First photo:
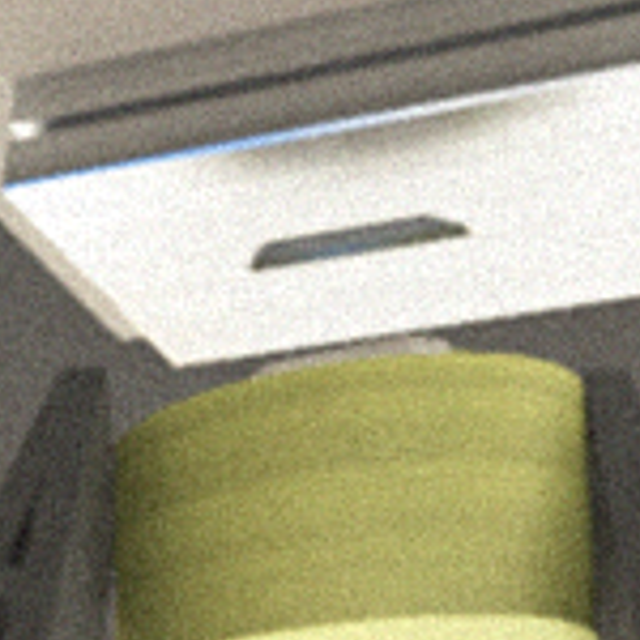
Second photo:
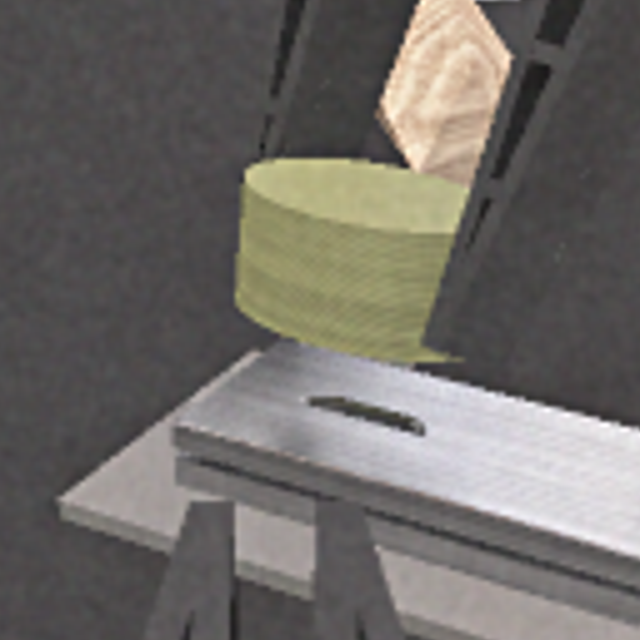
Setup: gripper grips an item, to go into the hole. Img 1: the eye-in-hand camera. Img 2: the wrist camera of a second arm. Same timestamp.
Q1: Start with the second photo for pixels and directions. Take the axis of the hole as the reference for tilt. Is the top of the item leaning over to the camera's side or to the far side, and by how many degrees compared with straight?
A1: To the camera's side, 2 degrees.

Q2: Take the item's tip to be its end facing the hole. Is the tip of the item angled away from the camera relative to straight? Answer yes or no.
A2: yes

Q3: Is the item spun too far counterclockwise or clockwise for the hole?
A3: Counterclockwise

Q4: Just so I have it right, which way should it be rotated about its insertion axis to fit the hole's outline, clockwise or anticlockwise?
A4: Clockwise

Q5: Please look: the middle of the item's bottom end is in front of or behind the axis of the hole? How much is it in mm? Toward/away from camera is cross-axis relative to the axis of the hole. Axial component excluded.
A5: in front, 0.3 mm
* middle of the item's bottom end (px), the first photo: [339, 357]
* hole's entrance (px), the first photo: [353, 241]
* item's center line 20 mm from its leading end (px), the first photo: [346, 571]
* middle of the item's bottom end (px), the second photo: [359, 353]
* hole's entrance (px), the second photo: [368, 413]
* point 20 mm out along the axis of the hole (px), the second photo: [373, 304]
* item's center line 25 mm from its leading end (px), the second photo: [367, 213]
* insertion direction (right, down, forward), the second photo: [-0.02, 0.87, 0.49]
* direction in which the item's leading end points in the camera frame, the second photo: [-0.04, 0.85, 0.52]
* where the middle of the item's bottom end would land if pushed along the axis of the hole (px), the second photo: [356, 413]
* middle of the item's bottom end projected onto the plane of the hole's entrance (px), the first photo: [340, 250]

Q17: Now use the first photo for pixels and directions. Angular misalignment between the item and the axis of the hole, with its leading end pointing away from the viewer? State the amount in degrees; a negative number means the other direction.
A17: -1

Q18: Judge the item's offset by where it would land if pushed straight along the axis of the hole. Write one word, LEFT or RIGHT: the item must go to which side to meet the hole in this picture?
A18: RIGHT

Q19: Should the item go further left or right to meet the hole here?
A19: right
